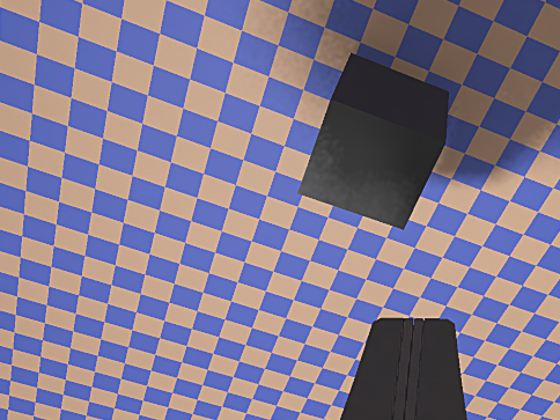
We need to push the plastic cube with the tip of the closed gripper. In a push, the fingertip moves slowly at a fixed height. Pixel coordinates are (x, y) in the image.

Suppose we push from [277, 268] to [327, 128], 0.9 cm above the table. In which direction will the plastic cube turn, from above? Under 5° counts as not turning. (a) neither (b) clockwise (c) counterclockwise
b
